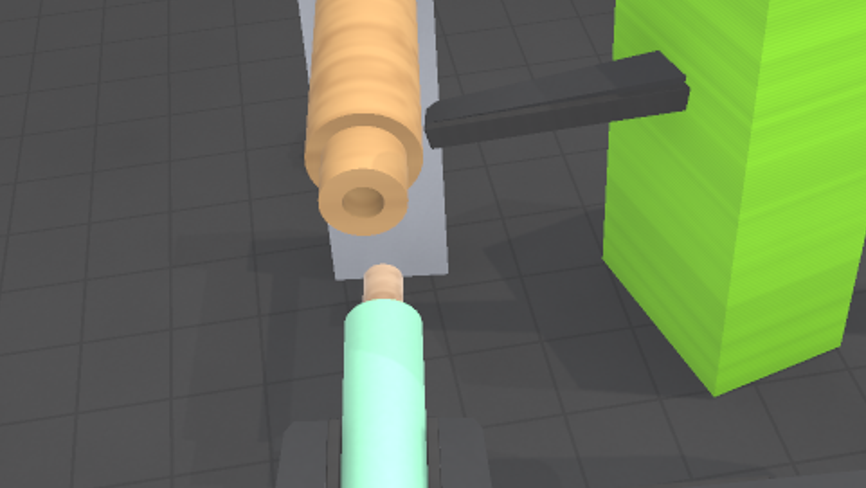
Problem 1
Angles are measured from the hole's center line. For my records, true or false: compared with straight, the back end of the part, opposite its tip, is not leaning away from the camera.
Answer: False
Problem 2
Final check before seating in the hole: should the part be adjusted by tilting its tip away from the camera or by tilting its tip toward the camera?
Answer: It should be adjusted by tilting its tip 2° away from the camera.
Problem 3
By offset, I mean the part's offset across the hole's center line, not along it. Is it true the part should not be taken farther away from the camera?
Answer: Yes
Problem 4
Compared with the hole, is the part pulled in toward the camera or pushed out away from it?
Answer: Pushed out
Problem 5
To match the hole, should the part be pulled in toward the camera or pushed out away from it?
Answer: Pulled in
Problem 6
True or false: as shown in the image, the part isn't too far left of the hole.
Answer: True
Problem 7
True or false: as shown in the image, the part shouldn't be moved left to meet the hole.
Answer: False
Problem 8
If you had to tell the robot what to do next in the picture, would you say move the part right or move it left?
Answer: I'd say move it left.
